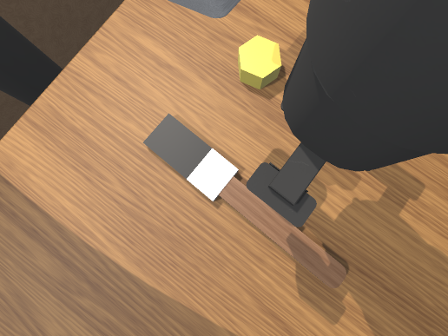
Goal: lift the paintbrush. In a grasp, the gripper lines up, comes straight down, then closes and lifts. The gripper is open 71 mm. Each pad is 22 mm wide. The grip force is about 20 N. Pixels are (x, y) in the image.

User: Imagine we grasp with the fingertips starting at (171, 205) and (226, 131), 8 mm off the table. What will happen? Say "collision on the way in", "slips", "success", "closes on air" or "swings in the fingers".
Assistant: success
